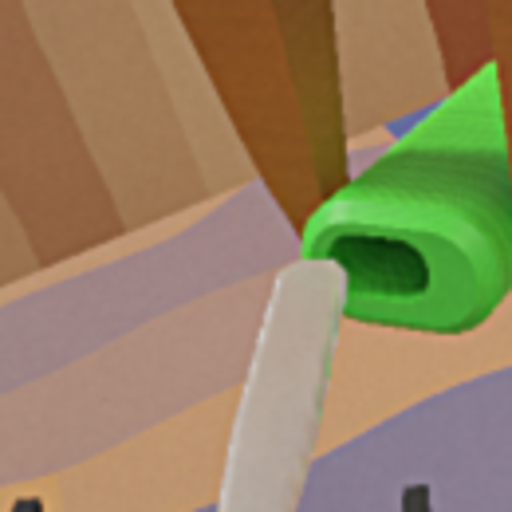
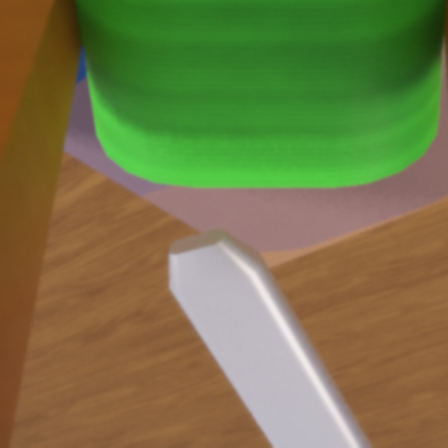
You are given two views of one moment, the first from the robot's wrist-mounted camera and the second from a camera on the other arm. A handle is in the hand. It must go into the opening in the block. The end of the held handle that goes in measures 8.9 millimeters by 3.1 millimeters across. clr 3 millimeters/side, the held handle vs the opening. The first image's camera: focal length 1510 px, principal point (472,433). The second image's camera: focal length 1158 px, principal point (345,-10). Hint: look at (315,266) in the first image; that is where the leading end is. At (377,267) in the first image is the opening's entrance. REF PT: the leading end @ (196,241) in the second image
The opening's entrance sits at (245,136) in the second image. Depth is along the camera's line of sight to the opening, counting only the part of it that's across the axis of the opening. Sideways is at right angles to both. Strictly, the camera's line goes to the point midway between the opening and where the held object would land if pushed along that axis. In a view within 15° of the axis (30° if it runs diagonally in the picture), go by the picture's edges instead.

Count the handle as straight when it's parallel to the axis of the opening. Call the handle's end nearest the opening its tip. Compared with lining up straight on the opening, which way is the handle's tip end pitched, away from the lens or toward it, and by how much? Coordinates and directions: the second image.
Away from the lens, 4°
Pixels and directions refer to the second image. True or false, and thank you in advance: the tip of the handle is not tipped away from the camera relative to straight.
False
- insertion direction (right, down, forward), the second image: [0.00, -0.83, -0.56]
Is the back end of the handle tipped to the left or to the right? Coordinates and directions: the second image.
right
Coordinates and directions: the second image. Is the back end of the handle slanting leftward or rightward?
It slants rightward.
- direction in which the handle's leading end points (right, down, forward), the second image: [-0.35, -0.78, -0.51]
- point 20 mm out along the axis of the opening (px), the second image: (255,297)
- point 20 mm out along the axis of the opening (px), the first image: (310,334)
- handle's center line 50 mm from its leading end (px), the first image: (266,470)
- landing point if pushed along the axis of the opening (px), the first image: (345,239)
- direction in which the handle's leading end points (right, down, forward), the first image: [0.01, -0.49, 0.87]
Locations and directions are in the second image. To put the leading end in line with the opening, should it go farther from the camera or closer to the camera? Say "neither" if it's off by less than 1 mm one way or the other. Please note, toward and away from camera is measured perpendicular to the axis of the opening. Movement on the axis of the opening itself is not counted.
farther
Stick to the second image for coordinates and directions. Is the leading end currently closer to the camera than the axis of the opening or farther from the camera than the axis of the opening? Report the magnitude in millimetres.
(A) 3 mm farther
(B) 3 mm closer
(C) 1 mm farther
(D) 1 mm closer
B
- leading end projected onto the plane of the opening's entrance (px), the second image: (189,165)
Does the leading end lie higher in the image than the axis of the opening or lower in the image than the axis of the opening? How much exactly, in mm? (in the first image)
higher, 6 mm
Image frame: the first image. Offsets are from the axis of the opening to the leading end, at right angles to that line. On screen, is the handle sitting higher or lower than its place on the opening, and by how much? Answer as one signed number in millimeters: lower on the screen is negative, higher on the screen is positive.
+6 mm
